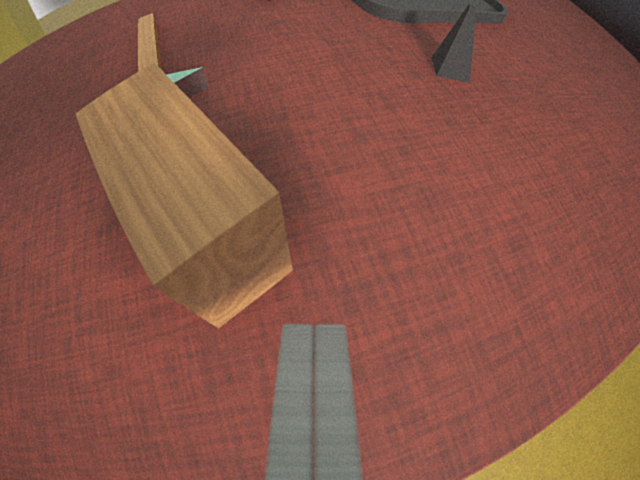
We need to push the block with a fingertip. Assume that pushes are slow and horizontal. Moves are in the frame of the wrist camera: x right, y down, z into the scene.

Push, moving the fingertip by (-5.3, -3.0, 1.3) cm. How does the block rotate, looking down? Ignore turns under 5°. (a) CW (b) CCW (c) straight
a

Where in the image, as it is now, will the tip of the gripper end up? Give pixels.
(169, 241)

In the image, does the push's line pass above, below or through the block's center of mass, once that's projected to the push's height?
Below it

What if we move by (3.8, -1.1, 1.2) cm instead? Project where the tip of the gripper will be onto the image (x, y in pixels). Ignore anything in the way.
(423, 295)

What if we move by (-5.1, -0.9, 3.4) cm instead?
(195, 291)
